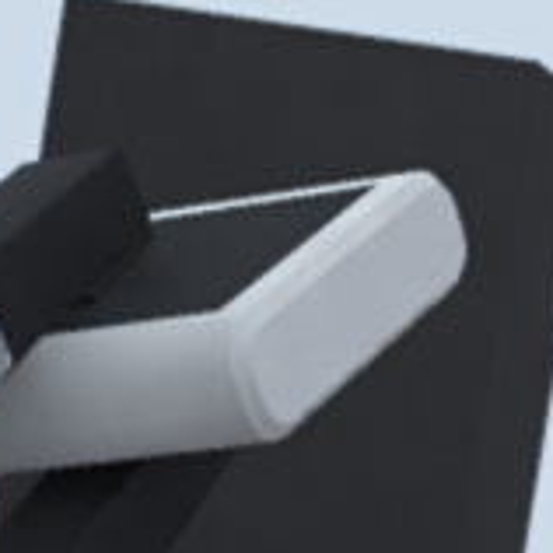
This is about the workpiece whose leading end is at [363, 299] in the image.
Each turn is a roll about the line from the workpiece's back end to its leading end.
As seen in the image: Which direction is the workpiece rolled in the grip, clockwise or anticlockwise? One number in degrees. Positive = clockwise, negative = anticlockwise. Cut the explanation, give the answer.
8

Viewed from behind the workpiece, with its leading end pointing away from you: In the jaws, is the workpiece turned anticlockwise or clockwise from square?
Anticlockwise

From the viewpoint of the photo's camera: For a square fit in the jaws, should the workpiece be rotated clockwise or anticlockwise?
Anticlockwise
